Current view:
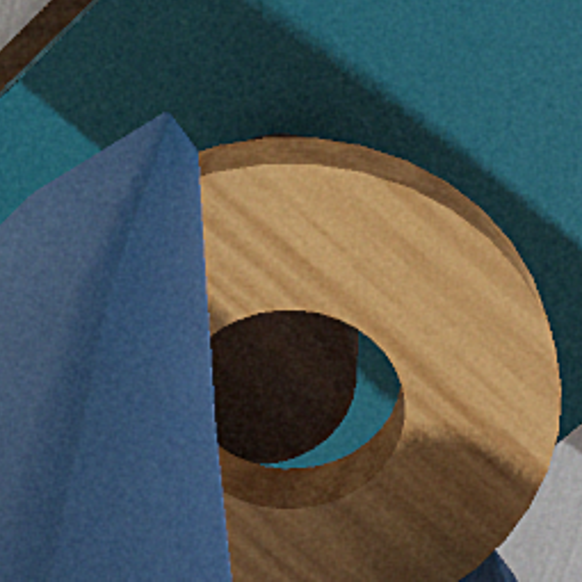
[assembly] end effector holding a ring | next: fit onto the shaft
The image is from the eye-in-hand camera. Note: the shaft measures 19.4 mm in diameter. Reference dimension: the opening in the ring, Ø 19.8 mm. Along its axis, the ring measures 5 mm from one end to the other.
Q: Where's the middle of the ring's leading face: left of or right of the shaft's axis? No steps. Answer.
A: right
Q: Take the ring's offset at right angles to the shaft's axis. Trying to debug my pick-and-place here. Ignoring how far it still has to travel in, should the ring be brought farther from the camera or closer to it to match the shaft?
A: Farther
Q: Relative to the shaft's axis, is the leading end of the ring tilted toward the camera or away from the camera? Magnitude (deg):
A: toward, 3 degrees
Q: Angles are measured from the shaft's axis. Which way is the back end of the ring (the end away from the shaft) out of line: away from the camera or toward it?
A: Away from the camera
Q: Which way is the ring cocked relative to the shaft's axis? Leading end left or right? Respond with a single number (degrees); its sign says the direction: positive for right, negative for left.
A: -3
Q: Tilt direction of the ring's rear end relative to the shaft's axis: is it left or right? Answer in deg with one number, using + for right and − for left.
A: 3
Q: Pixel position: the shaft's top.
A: (251, 384)
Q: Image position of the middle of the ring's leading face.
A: (290, 374)
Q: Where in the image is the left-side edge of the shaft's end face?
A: (168, 372)
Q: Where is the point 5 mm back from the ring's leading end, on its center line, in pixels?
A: (289, 411)
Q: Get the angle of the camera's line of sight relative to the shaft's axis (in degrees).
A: 33 degrees
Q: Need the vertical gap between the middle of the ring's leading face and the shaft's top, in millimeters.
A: 2.9 mm
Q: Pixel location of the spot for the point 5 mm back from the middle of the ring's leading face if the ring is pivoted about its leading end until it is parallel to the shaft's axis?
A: (286, 407)
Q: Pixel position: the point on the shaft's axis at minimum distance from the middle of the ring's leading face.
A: (247, 403)
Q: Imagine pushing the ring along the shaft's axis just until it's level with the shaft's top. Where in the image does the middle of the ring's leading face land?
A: (293, 356)
